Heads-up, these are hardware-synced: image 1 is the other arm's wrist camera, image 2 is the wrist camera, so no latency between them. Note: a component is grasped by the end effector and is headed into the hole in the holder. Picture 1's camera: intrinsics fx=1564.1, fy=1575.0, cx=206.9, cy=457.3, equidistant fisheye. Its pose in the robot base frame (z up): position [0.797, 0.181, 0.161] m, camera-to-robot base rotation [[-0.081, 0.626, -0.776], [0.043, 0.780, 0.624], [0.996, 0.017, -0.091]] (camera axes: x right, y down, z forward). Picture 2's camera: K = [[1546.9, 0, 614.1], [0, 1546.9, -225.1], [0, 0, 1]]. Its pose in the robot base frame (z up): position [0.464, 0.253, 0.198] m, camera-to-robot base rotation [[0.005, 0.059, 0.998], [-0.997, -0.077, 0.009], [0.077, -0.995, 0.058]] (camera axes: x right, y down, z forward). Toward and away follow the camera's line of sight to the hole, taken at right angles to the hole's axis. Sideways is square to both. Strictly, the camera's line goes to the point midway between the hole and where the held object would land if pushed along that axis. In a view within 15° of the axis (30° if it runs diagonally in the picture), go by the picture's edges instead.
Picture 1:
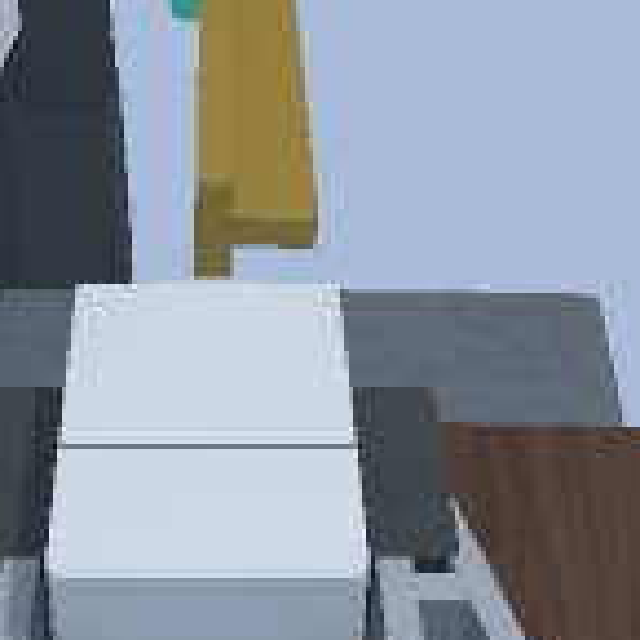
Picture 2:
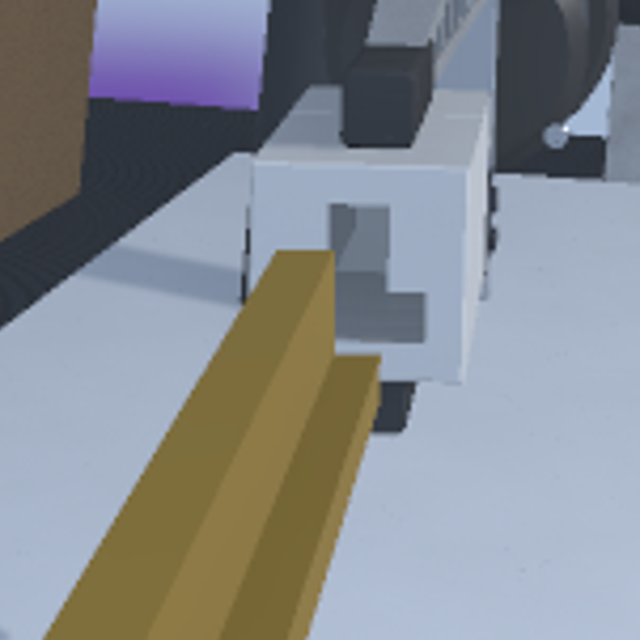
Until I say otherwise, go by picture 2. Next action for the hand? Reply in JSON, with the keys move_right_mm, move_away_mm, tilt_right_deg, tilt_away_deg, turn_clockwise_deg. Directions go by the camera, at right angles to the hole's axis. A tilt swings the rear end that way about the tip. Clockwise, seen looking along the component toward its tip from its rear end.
{"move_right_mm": 3.0, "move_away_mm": 5.4, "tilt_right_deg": 0, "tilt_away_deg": 0, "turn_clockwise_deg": 1}
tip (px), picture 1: (256, 231)
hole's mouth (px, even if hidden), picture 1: (207, 384)
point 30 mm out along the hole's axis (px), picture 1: (207, 235)
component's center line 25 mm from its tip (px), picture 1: (252, 135)
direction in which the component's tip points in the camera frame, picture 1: [0.00, 0.65, -0.76]
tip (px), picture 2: (306, 321)
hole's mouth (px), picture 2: (357, 273)
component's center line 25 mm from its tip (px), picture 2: (255, 429)
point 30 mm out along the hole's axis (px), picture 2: (316, 372)
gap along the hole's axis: 32 mm
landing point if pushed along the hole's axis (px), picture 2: (352, 223)
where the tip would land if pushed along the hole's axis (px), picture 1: (263, 390)
